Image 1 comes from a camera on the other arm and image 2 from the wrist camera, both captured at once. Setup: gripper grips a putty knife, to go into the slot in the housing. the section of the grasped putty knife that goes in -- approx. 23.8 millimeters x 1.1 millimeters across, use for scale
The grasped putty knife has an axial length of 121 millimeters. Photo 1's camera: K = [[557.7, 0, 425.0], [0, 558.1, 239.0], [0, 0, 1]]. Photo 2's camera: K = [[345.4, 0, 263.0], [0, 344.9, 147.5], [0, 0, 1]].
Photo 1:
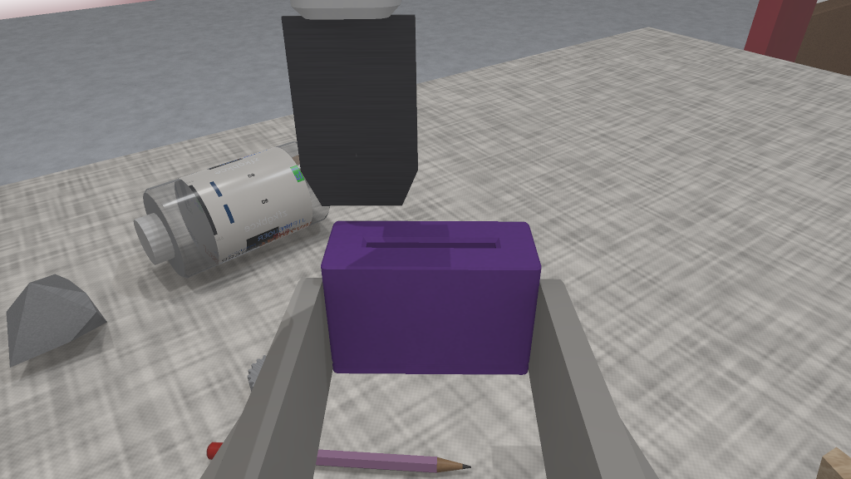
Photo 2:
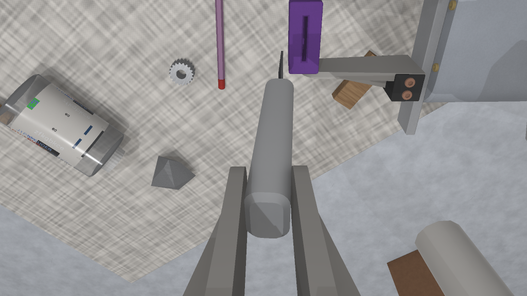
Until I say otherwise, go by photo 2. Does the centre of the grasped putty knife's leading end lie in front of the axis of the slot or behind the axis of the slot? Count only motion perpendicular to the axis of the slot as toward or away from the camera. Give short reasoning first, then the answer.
Photo 2: tip at (282,66), slot at (304,40)
Photo 1: tip at (362,205), slot at (431,242)
Let g be the gap along the axis, d the offset away from photo 2's camera, and s the offset to the right in photo 2
s ≈ -14.0 mm
In photo 2 it looks 11.2 mm out along the axis: 0.3 g + 0.95 d + 0.11 s = 11.2
In photo 1 it looks 7.7 mm out along the axis: 0.85 g - 0.06 d - 0.52 s = 7.7
Solving: g = 1.4 mm, d = 13.0 mm
So: behind
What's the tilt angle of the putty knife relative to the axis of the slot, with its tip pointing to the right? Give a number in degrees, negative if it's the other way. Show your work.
Tip at (282,66)
50 mm back along its center line: (278,107)
If it were straight, that would be at (283,106)
The difference has a component of 4.8 px to the left
At about 2.18 px/mm, that's 4.8 / 2.18 = 2.2 mm
Its tail end leans asin(2.2 / 50) = 3° that way, so its tip points to the right
So: +3
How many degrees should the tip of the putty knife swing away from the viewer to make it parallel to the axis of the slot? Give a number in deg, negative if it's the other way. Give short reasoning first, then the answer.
Tip at (282,66)
50 mm back along its center line: (278,107)
If it were straight, that would be at (283,106)
The difference has a component of 0.5 px away from the viewer
At about 1.94 px/mm, that's 0.5 / 1.94 = 0.3 mm
Its tail end leans asin(0.3 / 50) = 0° that way
So: 0
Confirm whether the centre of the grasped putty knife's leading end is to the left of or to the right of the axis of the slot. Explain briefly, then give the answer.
Tip at (282,66), slot at (304,40)
Gap along the axis ≈ 1.5 mm
Pushed straight in, it lands at (282,65)
Its miss has a component of 24.7 px to the left
Scale that way ≈ 1.77 px/mm
Offset = 24.7 / 1.77 = 14.0 mm
So: left
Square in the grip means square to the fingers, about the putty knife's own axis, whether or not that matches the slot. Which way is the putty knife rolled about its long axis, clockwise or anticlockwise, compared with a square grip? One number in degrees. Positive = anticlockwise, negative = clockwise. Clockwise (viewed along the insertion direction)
0
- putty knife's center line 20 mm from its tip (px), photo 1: (355,111)
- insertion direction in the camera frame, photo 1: [0.00, 0.85, 0.52]
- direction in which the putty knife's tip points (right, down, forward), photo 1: [0.01, 0.88, 0.48]
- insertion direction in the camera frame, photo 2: [0.04, -0.56, 0.83]
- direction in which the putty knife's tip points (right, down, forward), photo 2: [0.08, -0.57, 0.82]
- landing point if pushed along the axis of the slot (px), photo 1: (362,211)
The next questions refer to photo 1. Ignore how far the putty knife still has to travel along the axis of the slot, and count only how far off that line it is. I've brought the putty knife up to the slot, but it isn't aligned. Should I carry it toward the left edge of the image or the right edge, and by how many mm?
The right edge, 13.6 mm
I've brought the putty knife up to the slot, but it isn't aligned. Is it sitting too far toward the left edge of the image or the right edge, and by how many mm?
The left edge, 13.6 mm
